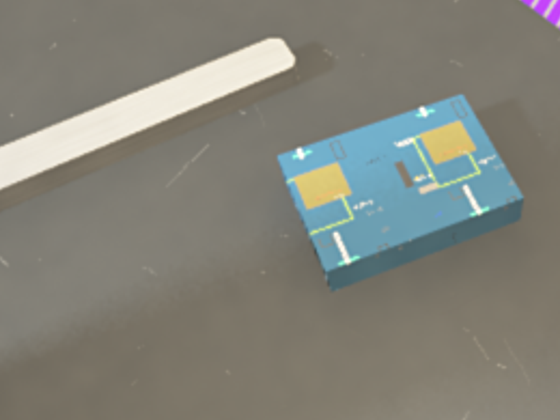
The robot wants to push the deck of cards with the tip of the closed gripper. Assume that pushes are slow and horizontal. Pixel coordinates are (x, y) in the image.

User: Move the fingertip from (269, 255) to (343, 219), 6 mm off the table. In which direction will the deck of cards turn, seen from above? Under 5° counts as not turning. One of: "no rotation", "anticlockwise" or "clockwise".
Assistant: no rotation
